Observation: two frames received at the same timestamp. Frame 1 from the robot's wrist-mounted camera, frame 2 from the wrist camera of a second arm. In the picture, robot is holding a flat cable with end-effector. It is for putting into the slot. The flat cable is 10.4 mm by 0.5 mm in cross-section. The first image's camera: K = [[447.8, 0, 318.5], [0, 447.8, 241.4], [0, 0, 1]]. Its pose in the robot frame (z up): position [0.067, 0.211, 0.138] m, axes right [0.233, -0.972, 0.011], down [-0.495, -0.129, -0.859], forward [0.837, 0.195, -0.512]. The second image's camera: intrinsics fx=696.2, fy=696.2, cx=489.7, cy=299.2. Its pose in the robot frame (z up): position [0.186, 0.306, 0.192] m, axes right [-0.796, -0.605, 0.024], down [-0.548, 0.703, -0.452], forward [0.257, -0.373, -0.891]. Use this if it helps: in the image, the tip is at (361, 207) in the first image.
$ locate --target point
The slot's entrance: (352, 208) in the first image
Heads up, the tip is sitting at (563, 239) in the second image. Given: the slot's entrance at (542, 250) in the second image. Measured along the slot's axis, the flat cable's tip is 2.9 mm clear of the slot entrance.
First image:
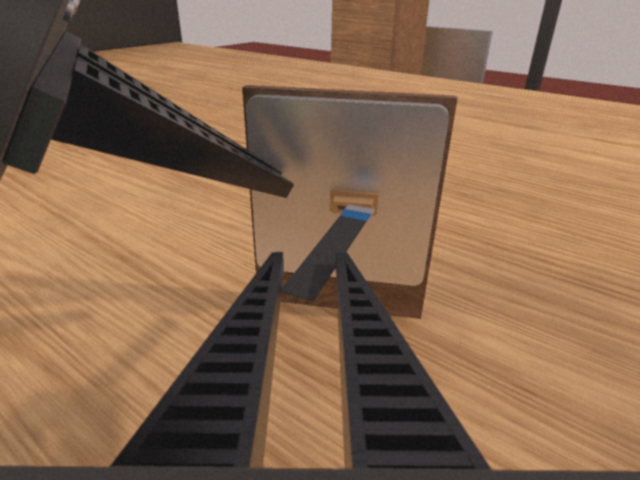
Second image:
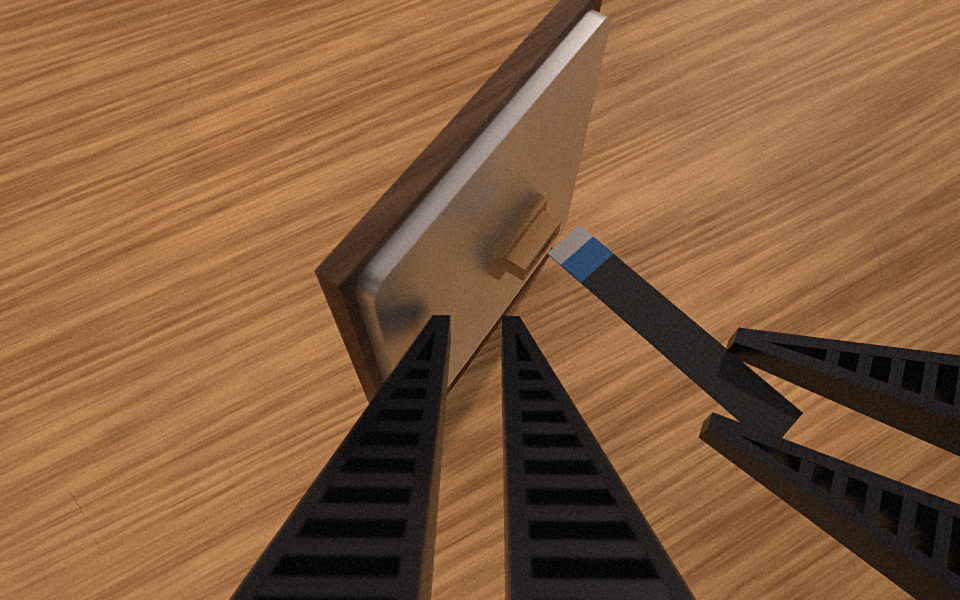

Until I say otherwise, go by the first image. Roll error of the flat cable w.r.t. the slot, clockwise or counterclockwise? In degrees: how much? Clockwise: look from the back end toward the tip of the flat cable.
0°

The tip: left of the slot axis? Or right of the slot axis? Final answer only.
Right

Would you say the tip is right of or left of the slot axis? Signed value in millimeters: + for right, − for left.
3

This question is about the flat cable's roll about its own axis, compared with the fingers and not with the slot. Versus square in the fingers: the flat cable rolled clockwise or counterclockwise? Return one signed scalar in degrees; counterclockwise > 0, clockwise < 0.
0

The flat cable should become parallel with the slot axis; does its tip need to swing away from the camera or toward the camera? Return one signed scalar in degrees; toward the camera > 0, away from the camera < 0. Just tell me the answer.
-2

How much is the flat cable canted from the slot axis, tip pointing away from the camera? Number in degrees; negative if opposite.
-2

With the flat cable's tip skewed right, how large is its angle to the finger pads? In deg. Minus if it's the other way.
22

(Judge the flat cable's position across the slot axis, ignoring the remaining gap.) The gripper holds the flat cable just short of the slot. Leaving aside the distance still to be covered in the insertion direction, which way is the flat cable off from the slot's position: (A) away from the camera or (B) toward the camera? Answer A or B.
B

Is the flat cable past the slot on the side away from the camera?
No

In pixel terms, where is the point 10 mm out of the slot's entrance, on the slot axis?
(349, 220)

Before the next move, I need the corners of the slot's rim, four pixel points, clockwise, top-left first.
(337, 205), (367, 208), (366, 212), (337, 209)

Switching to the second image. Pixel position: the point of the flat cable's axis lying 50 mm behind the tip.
(748, 397)

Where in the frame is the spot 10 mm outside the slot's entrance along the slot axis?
(581, 273)

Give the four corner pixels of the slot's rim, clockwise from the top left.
(556, 230), (555, 234), (528, 271), (528, 267)

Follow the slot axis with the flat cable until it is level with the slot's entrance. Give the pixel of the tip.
(552, 233)

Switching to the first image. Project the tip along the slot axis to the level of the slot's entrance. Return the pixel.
(362, 204)
